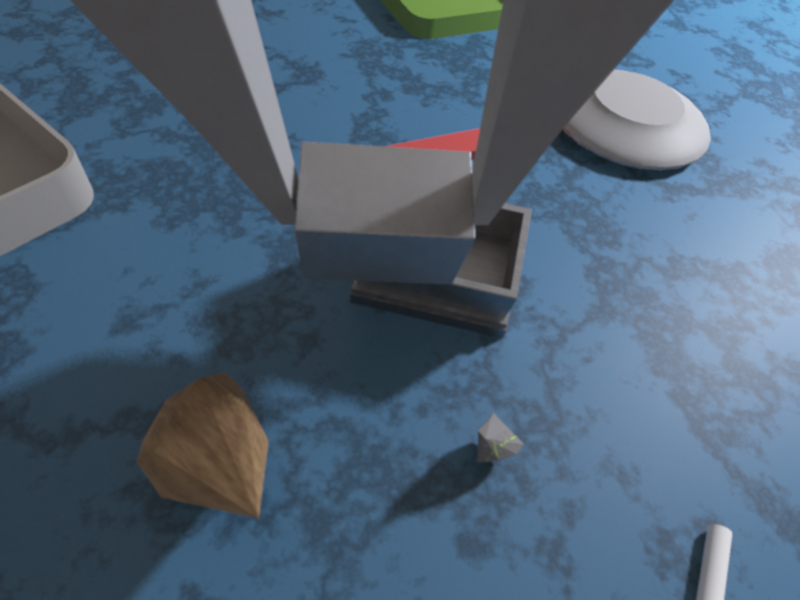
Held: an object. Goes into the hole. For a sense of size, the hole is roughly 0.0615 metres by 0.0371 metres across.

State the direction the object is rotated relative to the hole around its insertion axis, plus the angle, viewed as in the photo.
counterclockwise, 13°
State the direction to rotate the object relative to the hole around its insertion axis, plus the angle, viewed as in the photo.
clockwise, 13°
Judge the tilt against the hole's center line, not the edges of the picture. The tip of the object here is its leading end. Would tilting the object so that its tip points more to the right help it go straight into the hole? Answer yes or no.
yes
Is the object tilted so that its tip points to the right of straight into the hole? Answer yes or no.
no
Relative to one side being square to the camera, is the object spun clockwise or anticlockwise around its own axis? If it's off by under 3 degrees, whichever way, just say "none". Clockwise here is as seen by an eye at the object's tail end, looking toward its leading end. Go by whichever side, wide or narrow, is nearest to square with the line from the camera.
anticlockwise
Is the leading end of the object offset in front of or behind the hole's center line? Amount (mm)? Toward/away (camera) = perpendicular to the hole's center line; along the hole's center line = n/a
in front, 13 mm
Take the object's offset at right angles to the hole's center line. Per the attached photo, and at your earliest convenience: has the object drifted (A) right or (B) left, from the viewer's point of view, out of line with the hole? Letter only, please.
B
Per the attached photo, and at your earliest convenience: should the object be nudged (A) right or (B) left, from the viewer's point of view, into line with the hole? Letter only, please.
A
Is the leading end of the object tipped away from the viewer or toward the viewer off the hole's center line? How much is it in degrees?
away, 1 degree
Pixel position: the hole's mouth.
(446,234)
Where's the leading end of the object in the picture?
(379,243)
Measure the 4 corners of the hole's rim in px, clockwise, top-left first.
(386,182), (524,213), (510,290), (364,256)
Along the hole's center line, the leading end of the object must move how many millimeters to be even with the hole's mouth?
9 mm
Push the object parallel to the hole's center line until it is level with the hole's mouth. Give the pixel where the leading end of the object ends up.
(379,253)
